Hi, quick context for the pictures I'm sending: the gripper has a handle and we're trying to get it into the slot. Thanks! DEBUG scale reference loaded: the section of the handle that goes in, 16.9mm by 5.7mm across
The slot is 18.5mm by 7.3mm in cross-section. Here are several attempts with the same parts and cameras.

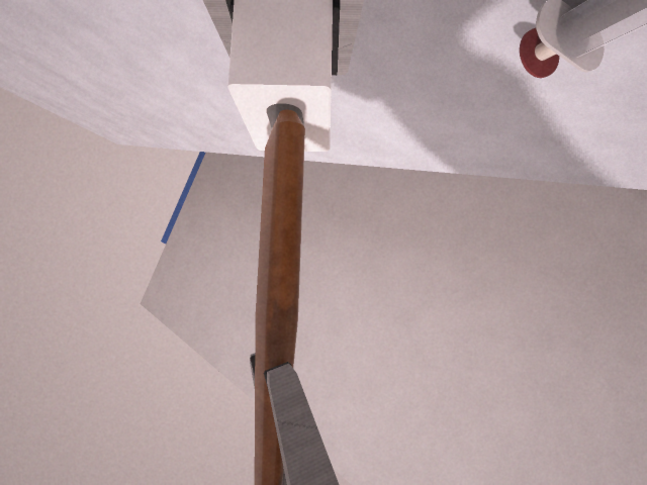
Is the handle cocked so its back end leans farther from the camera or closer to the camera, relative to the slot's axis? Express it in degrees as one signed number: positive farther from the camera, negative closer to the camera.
0
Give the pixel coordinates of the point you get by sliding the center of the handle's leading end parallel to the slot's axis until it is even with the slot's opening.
(284, 114)
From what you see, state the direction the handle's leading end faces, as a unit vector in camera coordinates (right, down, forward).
[0.02, -0.98, 0.17]
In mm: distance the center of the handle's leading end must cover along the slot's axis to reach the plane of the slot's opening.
1.5 mm

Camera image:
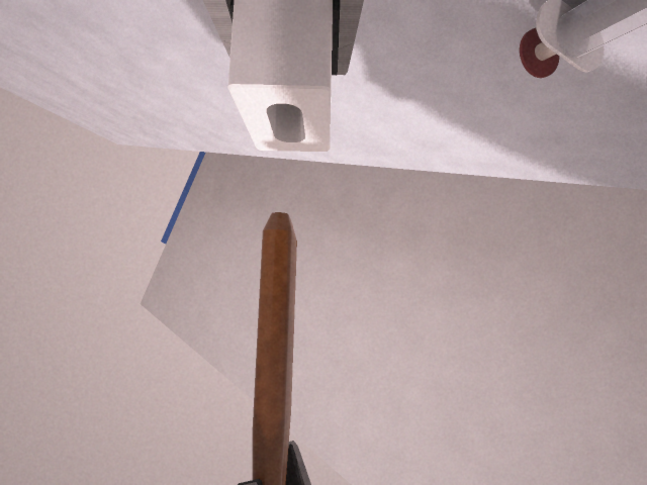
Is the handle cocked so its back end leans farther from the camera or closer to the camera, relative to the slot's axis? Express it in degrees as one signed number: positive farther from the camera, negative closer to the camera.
0
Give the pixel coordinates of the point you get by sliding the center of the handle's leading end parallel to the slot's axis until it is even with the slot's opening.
(285, 124)
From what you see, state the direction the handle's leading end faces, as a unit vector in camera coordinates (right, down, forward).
[0.02, -0.99, 0.17]
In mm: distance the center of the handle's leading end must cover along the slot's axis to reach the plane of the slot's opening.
20.8 mm

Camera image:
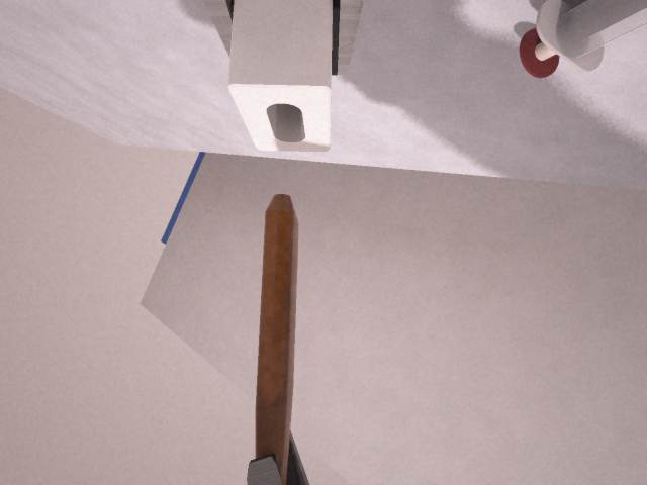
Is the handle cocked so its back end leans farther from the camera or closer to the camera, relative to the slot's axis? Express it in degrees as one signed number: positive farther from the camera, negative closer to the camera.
0
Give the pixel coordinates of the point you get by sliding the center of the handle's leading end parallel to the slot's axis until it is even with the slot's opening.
(287, 125)
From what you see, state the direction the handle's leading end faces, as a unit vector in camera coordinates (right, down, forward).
[0.02, -0.99, 0.17]
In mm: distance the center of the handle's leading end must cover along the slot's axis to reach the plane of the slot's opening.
16.9 mm
